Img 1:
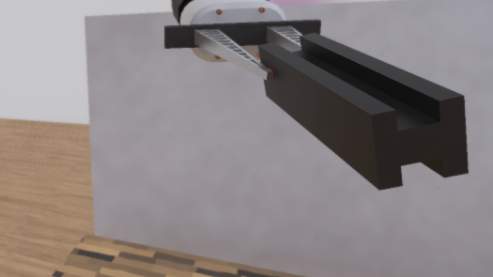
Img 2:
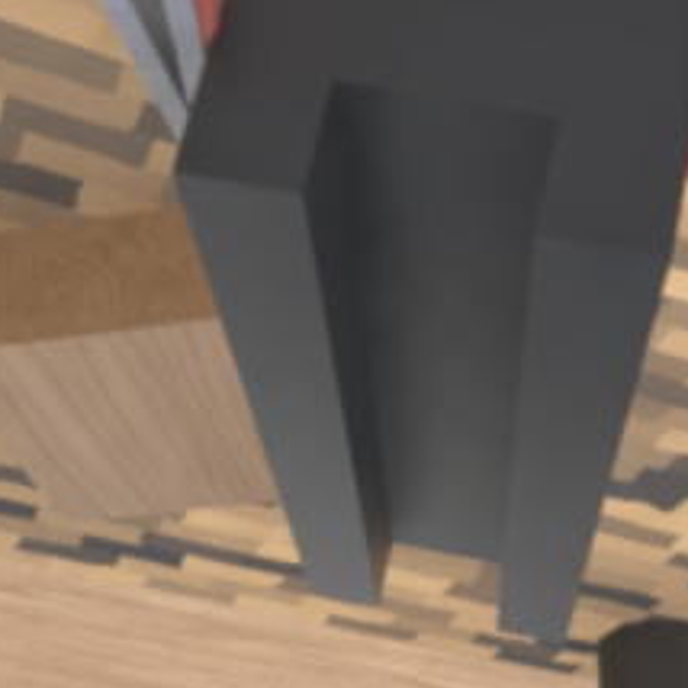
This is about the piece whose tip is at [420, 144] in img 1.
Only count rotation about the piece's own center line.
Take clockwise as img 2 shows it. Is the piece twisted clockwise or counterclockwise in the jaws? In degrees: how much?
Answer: Clockwise, 11°
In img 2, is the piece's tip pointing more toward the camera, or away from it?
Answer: Away
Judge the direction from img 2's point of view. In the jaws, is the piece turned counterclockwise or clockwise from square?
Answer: Clockwise
